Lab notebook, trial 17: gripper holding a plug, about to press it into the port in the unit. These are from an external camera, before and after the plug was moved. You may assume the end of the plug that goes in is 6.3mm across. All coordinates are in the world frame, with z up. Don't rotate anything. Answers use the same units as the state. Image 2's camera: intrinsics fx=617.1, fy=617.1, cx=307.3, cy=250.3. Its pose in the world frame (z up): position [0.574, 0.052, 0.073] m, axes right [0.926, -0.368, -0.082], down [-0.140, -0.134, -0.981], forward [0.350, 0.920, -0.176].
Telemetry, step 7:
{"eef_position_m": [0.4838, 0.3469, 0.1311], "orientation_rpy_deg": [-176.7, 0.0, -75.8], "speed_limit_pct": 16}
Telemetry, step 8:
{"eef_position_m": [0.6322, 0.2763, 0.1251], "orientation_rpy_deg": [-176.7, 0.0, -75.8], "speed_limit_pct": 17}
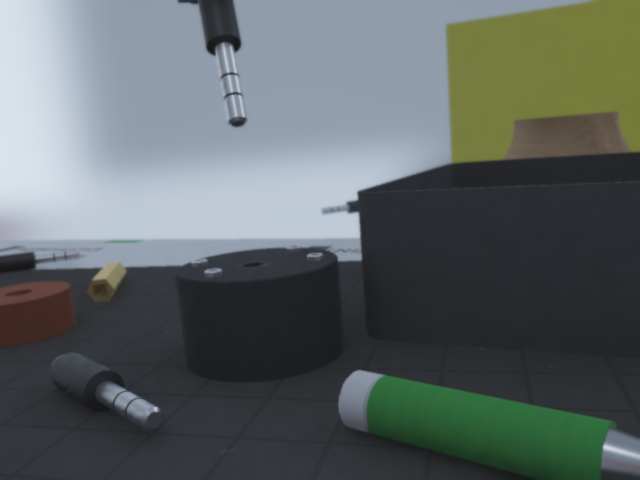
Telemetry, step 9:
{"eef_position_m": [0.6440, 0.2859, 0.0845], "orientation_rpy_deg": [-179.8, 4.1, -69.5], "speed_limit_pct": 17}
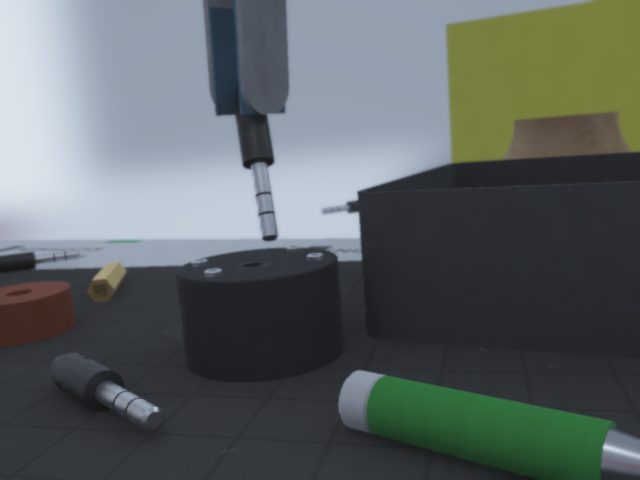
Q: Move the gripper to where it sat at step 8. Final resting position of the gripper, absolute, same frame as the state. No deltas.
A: [0.6322, 0.2763, 0.1251]
